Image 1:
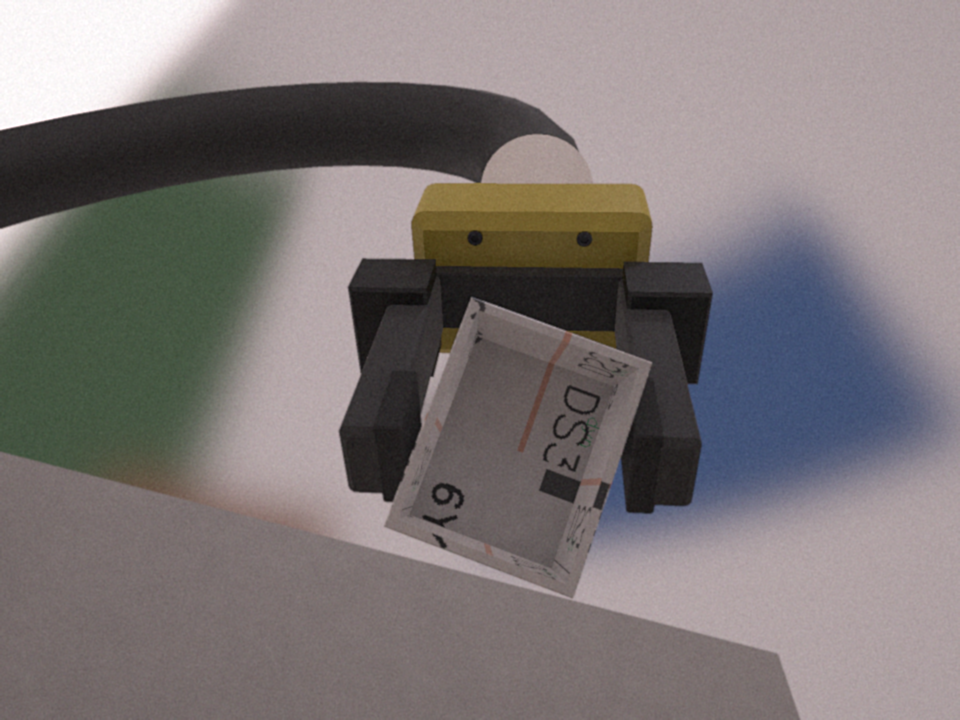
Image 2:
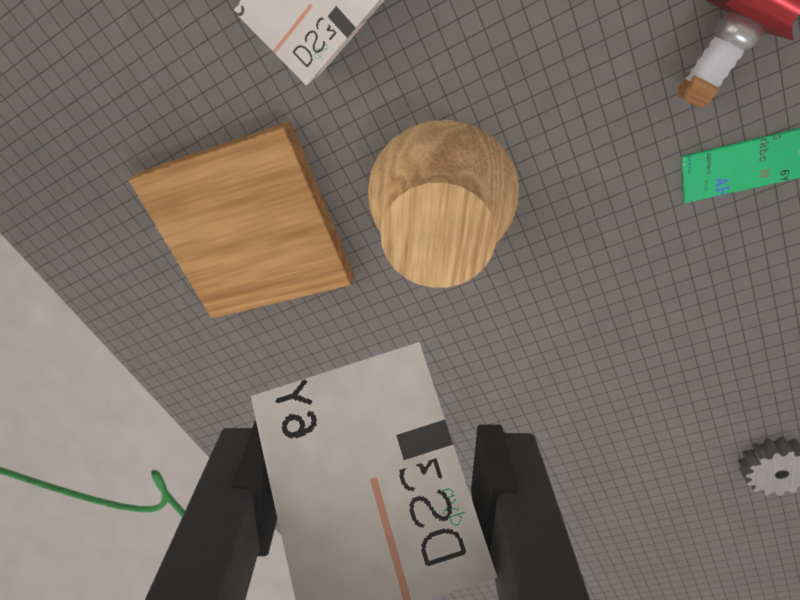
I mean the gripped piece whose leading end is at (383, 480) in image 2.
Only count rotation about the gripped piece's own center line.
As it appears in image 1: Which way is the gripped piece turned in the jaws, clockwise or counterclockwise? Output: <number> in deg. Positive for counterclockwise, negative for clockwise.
-18

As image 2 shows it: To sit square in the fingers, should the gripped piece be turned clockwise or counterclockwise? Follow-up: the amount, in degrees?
18° clockwise

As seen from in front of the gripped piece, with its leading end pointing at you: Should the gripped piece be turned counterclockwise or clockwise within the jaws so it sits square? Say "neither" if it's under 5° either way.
counterclockwise

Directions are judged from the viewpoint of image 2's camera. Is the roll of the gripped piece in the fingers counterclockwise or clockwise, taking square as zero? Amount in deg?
18° counterclockwise
